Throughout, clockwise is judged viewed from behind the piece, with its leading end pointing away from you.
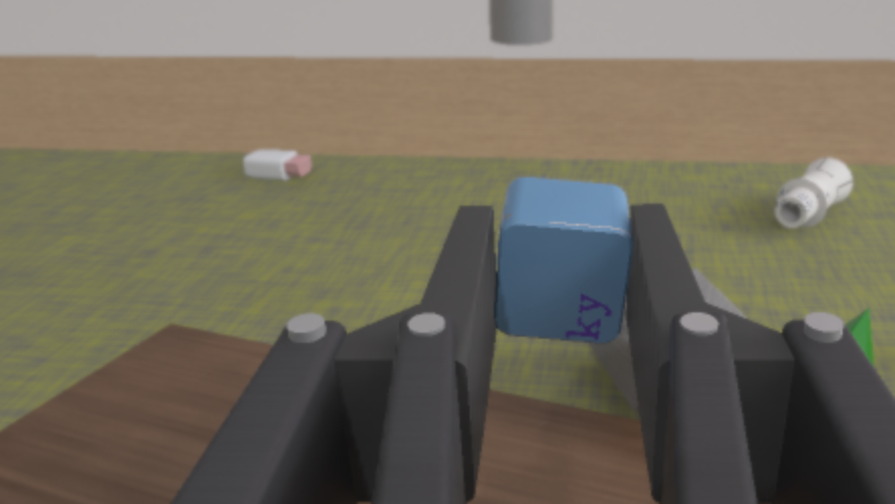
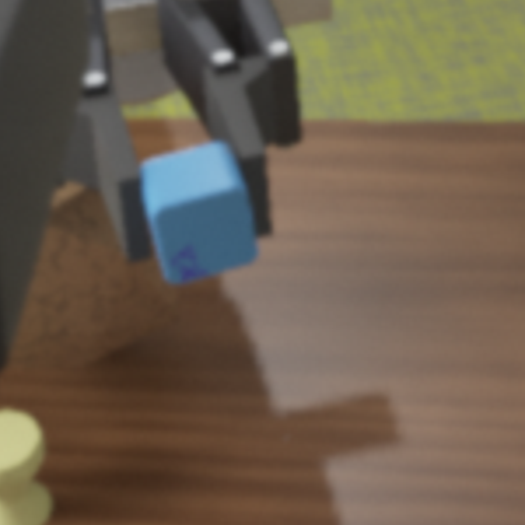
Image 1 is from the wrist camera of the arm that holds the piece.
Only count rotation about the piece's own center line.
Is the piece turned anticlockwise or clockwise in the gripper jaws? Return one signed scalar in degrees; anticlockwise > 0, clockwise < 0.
-6
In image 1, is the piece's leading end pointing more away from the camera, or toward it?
Away
